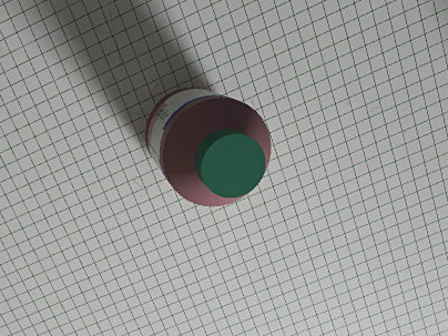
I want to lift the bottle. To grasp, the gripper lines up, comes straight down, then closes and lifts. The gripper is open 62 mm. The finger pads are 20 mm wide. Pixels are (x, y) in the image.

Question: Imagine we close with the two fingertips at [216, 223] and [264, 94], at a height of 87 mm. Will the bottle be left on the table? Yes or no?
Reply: No
